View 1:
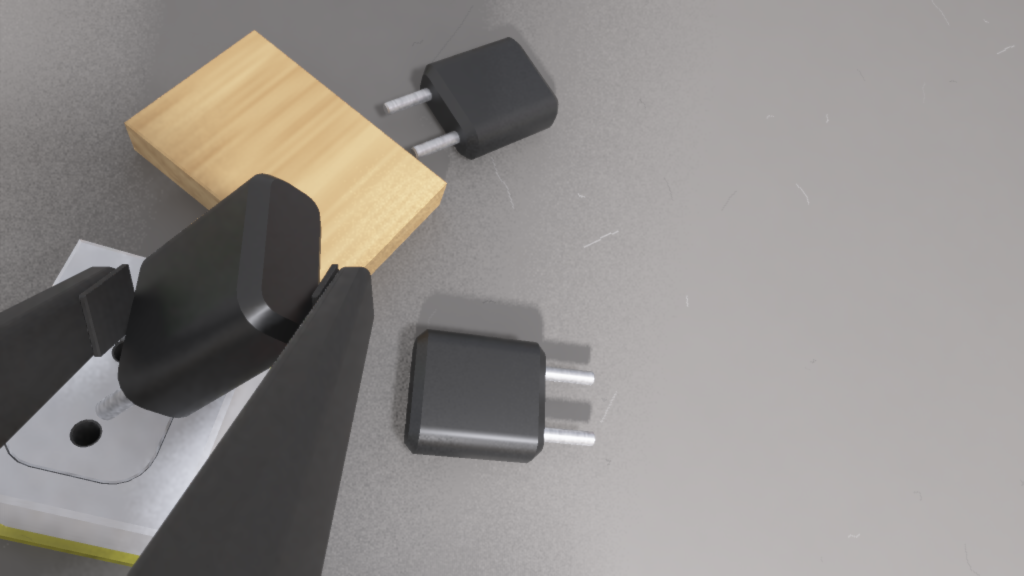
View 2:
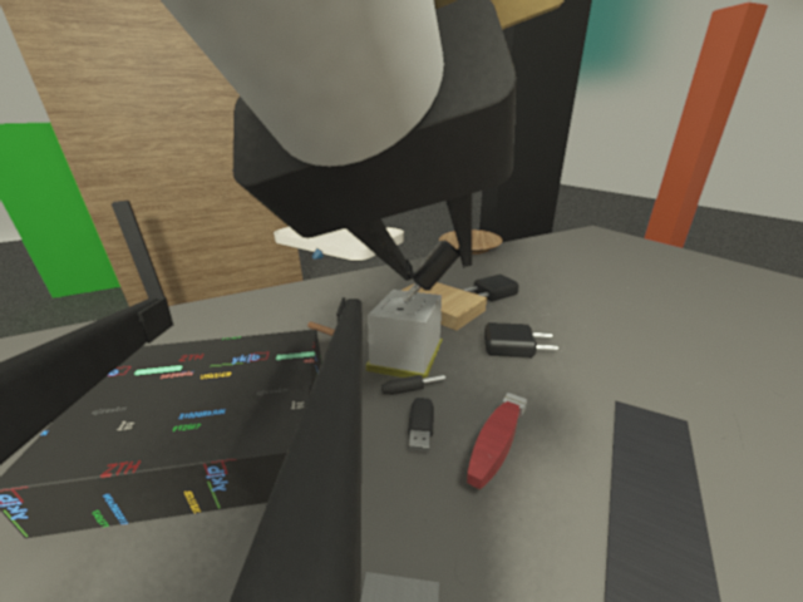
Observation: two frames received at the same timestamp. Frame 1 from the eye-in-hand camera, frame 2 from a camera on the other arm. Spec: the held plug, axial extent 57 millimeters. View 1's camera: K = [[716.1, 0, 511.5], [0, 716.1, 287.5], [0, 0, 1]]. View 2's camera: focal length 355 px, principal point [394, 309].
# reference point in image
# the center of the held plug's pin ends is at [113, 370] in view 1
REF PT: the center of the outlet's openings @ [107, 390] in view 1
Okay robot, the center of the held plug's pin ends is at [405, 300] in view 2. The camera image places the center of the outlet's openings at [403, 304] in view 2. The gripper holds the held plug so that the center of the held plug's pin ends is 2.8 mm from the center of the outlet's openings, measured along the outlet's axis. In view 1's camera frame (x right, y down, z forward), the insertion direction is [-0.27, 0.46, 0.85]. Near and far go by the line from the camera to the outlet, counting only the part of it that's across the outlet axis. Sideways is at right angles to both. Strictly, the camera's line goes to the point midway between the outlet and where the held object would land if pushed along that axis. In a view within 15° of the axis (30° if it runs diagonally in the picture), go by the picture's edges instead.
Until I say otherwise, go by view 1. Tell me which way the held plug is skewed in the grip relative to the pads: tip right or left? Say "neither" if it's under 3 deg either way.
Left

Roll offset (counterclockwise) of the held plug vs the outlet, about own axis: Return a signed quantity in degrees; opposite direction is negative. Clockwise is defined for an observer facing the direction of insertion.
+12

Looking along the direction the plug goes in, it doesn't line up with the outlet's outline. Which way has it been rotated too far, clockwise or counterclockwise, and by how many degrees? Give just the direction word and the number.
counterclockwise 12

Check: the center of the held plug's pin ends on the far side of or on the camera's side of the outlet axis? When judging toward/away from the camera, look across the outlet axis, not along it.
Far side

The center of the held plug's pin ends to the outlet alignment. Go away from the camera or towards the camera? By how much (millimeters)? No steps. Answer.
Towards, 2.3 mm

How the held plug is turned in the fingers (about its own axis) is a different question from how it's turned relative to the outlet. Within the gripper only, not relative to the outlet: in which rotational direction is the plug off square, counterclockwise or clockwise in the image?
Counterclockwise

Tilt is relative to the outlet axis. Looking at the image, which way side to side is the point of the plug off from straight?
Left

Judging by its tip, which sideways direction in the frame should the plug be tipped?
Right
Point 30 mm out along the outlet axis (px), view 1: [72, 334]
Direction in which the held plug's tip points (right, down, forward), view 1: [-0.80, 0.43, 0.41]
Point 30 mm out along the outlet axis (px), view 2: [404, 268]
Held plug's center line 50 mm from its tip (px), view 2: [446, 251]
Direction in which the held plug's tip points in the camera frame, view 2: [-0.63, 0.75, 0.21]
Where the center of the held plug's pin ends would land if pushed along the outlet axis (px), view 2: [405, 303]
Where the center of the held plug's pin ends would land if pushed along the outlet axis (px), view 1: [116, 375]
